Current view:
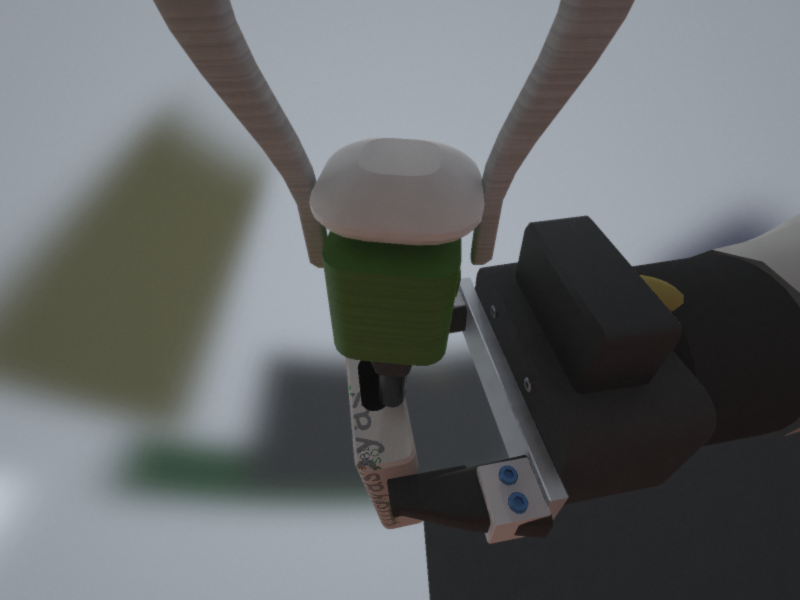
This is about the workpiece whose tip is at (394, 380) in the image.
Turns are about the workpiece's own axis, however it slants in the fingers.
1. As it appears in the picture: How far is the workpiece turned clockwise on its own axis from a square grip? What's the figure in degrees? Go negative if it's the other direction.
6

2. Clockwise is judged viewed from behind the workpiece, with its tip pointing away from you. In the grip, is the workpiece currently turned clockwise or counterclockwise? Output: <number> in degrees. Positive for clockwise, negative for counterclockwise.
6

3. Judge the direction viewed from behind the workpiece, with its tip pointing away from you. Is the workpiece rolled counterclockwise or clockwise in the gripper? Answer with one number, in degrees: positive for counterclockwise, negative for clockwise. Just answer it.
-6
